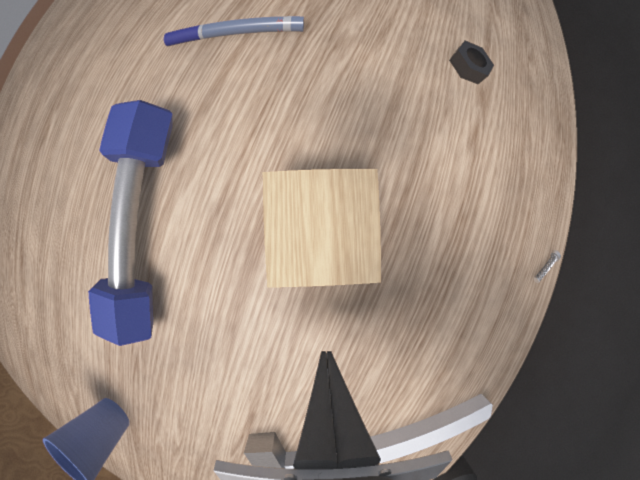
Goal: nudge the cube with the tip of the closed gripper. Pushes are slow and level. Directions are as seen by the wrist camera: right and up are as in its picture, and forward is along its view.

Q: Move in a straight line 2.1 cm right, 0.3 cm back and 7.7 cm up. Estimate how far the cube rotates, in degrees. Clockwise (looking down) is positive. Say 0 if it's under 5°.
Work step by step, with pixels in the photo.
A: The push goes from (325, 355) to (363, 232).
In the photo, it goes mostly up.
The center of mass is at (320, 227).
The push's line passes right of the center of mass.
Pushing up, right of the center of mass, turns it counterclockwise.
Answer: -33
